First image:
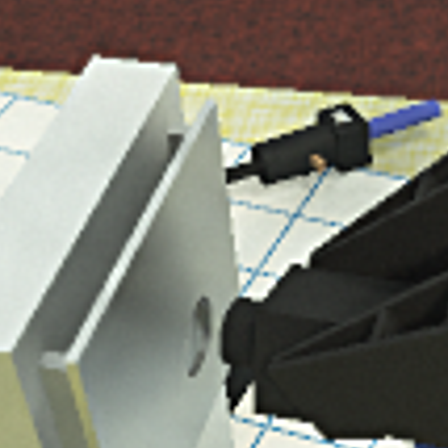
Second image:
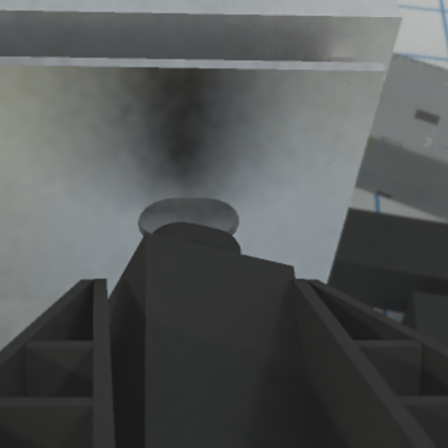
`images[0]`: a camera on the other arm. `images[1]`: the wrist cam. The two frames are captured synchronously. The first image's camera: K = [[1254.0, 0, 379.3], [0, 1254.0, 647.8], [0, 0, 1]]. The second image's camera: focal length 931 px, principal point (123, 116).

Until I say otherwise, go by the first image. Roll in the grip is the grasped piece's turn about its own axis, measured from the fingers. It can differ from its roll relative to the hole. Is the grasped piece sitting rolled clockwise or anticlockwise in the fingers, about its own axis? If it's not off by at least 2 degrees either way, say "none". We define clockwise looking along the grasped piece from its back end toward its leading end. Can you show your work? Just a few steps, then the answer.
Across its leading end, its midline runs from (231, 356) to (231, 303)
Square in the fingers, that would run from (234, 351) to (229, 308)
So it's rolled about 17° clockwise
Answer: Clockwise
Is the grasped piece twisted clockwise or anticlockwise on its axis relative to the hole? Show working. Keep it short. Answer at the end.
Across its leading end, its midline runs from (231, 356) to (231, 303)
Matched to the hole, that would run from (234, 351) to (229, 308)
So it's rolled about 17° clockwise
Answer: Clockwise
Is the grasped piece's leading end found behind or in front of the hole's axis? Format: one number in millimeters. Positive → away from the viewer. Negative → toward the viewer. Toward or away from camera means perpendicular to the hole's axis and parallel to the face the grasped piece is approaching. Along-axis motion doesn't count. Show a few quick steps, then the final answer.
The first image: leading end at (231, 330), hole at (198, 336)
The second image: leading end at (193, 245), hole at (188, 223)
Let g be the gap along the axis, d the offset away from the first image's camera, and s the offset downward in the first image
s ≈ -1.7 mm
In the first image it looks 5.1 mm out along the axis: 0.95 g + 0.31 d = 5.1
In the second image it looks 0.4 mm across the axis (right is positive): 0.66 d - 0.75 s = 0.4
Solving: g = 5.8 mm, d = -1.3 mm
Answer: -1.3
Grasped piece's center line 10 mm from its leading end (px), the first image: (291, 340)
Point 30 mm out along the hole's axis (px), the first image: (378, 361)
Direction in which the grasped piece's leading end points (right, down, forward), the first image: [-0.97, -0.20, 0.13]
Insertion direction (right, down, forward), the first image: [-0.98, -0.17, 0.14]
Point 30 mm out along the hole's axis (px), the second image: (203, 418)
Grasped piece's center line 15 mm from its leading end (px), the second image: (197, 342)
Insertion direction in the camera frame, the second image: [-0.01, -0.68, 0.73]
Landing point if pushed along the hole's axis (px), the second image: (190, 213)
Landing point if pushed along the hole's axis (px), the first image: (197, 325)
